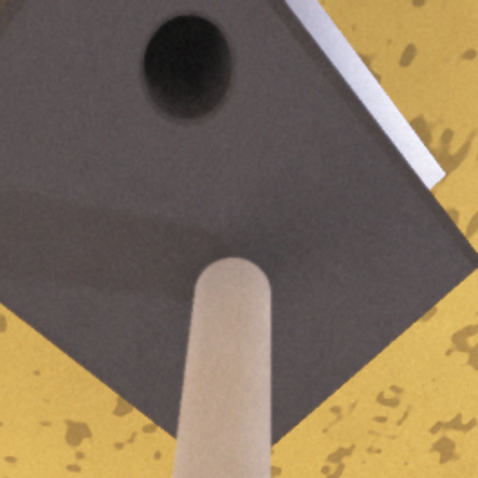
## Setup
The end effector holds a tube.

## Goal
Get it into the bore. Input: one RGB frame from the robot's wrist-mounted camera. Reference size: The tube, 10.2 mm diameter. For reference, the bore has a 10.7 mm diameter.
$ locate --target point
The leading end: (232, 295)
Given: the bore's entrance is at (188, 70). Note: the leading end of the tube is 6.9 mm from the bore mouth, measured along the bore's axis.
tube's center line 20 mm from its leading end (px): (227, 374)
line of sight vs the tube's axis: 25.9°
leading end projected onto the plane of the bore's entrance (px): (226, 273)
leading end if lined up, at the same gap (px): (194, 87)
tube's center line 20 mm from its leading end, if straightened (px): (255, 372)

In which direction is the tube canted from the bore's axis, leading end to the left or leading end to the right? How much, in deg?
9.1° right

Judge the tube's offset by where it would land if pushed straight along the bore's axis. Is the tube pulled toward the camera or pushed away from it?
pushed
